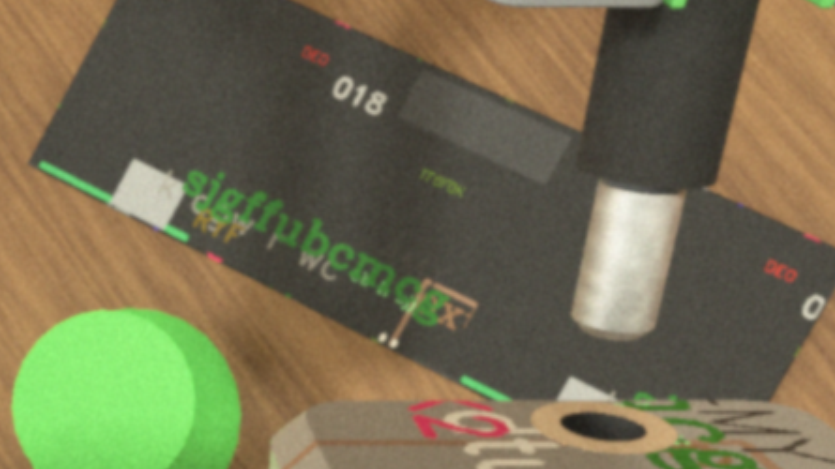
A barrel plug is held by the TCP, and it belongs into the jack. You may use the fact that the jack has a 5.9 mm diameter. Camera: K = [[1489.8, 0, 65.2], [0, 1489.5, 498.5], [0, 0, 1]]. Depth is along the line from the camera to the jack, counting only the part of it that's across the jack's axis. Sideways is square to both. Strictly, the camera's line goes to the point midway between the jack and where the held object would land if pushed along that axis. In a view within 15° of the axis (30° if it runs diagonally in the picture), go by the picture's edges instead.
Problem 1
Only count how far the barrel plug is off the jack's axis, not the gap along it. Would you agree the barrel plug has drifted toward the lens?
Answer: No
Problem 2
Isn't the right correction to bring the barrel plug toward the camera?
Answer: Yes
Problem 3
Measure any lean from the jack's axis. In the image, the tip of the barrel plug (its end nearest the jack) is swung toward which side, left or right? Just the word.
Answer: left
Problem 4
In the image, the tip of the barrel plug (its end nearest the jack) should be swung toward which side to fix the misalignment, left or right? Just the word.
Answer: right
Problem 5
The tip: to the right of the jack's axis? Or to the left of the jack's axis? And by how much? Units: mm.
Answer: 0.6 mm left
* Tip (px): (610, 331)
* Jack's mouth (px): (602, 426)
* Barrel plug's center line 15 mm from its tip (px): (658, 111)
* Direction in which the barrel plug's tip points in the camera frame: [-0.05, 0.90, 0.43]
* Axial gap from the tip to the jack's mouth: 6.5 mm
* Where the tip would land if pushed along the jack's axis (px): (595, 418)
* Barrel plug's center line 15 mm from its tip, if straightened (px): (647, 110)
